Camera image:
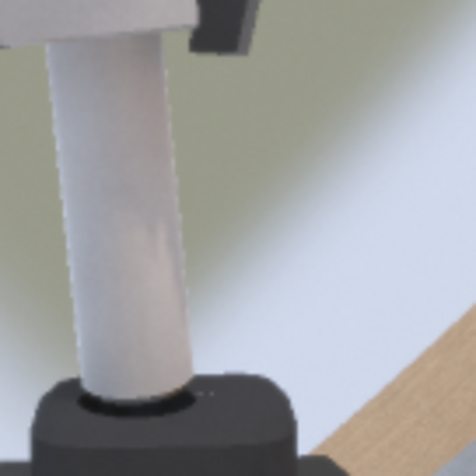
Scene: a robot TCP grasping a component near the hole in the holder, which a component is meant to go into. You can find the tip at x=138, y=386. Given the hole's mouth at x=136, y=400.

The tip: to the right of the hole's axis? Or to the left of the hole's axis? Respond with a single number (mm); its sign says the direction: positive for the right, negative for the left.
0.3
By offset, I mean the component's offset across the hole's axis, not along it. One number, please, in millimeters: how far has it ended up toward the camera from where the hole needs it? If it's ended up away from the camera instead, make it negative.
-2.7 mm
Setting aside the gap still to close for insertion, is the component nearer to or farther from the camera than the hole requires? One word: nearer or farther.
farther
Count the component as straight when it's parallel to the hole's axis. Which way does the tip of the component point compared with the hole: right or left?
Right
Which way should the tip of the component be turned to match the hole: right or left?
Left
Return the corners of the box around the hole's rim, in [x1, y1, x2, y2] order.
[77, 384, 195, 418]
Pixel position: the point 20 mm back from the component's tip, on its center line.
x=120, y=208
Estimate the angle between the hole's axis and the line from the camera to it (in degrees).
73
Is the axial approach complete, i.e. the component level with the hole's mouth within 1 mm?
yes
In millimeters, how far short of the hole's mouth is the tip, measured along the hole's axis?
0.7 mm
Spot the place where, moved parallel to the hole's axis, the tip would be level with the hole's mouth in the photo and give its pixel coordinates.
x=138, y=393
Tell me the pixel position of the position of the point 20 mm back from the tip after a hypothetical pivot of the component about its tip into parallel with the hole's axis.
x=136, y=204
